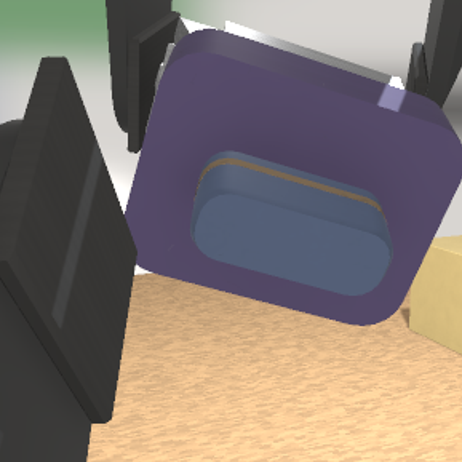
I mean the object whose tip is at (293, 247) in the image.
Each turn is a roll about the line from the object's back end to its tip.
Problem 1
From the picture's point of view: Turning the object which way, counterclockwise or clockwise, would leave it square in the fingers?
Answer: Counterclockwise
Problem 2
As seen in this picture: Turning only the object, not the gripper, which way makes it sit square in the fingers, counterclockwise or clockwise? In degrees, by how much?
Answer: Counterclockwise, 13 degrees
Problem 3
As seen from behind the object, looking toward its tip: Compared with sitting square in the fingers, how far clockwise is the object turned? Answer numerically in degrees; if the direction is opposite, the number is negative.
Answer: -13
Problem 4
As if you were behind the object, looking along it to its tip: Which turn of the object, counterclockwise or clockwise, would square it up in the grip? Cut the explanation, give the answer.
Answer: Clockwise
